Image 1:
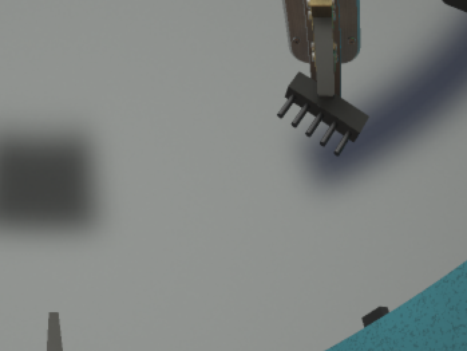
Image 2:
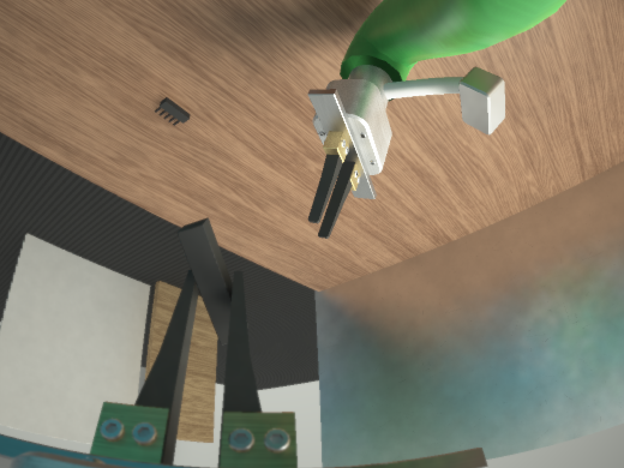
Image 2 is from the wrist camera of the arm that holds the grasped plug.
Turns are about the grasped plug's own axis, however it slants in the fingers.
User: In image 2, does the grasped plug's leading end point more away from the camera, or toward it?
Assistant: away

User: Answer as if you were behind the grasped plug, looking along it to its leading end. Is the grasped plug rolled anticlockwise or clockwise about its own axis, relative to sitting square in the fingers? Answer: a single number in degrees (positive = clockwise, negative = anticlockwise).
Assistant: -18.8

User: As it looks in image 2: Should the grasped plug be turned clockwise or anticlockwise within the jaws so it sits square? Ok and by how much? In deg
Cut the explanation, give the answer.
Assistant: clockwise, 18.8°

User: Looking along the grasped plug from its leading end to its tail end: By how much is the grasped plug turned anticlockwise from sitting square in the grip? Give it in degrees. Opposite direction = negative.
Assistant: -18.8

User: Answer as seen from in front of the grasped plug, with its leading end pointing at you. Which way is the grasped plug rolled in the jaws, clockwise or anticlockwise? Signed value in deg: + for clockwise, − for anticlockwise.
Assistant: +18.8
